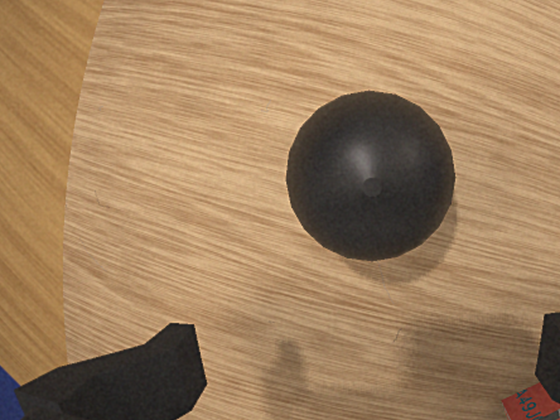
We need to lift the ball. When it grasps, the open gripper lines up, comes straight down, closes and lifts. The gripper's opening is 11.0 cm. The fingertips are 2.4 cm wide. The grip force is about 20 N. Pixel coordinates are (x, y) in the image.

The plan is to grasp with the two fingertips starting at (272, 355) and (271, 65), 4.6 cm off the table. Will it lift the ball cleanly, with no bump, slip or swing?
No
